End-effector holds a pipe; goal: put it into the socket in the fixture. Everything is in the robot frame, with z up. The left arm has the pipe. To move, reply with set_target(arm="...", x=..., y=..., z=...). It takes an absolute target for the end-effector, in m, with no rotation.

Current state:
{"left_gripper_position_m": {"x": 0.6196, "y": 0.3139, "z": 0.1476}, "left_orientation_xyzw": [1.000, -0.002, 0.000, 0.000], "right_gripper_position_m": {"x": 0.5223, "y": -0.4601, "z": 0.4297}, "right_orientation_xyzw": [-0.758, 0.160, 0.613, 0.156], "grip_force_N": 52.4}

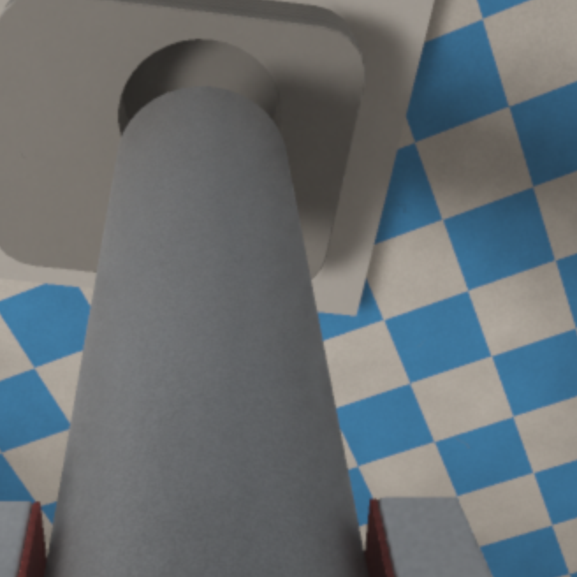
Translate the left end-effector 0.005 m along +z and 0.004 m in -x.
set_target(arm="left", x=0.6156, y=0.3139, z=0.1526)
